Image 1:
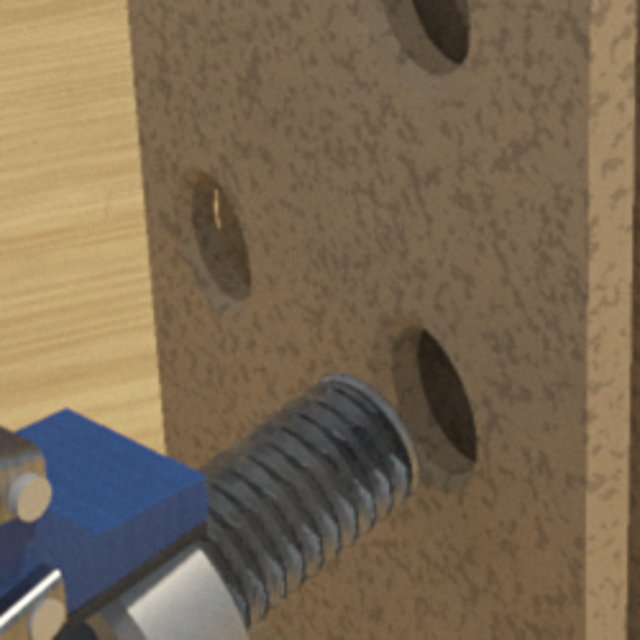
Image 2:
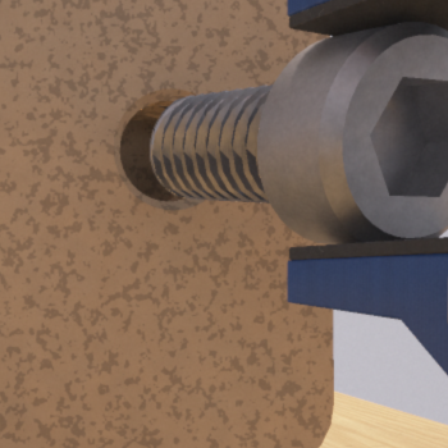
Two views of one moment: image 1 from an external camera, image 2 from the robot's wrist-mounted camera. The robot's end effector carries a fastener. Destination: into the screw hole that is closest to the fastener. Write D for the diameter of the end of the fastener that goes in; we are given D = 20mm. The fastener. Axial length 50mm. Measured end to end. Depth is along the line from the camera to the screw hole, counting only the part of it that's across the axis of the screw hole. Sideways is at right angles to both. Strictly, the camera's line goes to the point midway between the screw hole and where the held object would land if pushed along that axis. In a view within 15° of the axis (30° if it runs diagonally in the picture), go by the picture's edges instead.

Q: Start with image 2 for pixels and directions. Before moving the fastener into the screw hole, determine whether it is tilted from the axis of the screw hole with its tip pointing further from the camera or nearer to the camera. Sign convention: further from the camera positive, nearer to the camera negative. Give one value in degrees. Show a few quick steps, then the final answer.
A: Tip at (190, 148)
30 mm back along its center line: (309, 143)
If it were straight, that would be at (273, 113)
The difference has a component of 25.8 px further from the camera
At about 6.05 px/mm, that's 25.8 / 6.05 = 4.3 mm
Its rear end leans asin(4.3 / 30) = 8° that way, so its tip points nearer to the camera
Final answer: -8
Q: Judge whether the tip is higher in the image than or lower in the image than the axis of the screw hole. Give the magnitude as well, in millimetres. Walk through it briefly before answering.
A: Tip at (190, 148), screw hole at (172, 149)
Gap along the axis ≈ 8.5 mm
Pushed straight in, it lands at (172, 155)
Its miss has a component of 5.8 px toward the bottom of the picture
Scale that way ≈ 4.92 px/mm
Offset = 5.8 / 4.92 = 1.2 mm
Final answer: lower, 1.2 mm
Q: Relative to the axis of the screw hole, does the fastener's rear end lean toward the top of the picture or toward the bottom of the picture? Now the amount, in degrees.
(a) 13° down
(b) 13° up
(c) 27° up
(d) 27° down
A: a
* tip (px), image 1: (370, 433)
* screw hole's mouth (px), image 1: (422, 405)
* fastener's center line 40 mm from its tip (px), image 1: (145, 609)
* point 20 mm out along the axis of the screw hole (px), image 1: (296, 453)
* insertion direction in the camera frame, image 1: [0.86, -0.23, 0.45]
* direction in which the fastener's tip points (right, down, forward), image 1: [0.72, -0.42, 0.56]
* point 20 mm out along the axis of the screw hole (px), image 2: (218, 129)
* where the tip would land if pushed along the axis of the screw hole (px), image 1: (422, 413)
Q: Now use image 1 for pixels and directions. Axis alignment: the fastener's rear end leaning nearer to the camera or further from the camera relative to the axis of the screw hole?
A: nearer
